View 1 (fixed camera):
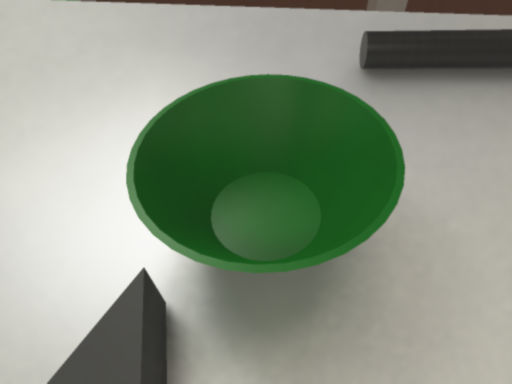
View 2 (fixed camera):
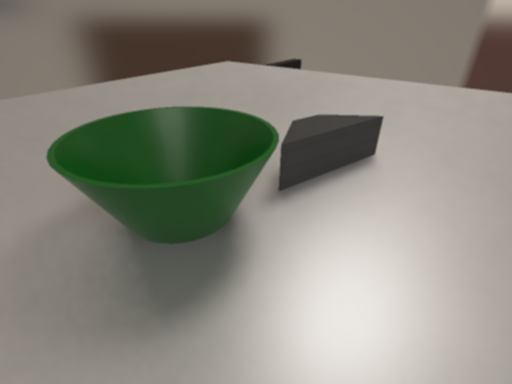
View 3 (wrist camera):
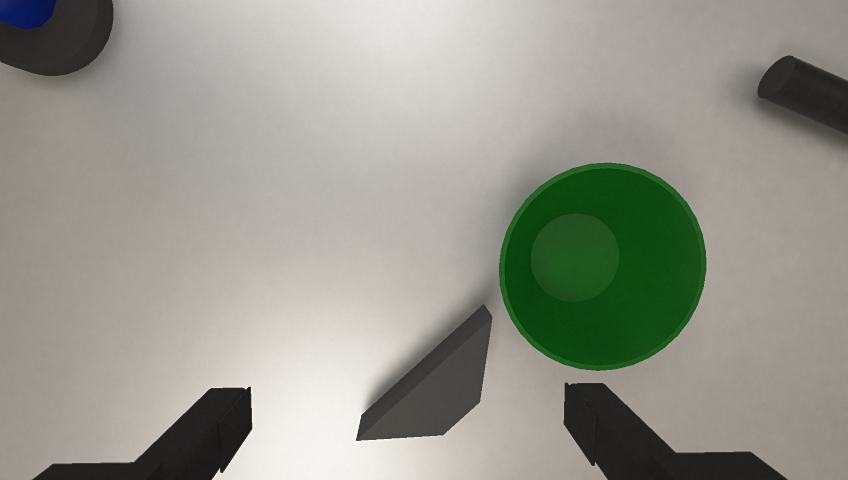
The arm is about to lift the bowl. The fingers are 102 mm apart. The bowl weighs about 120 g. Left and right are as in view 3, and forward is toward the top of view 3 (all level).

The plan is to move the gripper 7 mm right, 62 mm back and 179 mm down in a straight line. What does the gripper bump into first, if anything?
Nothing
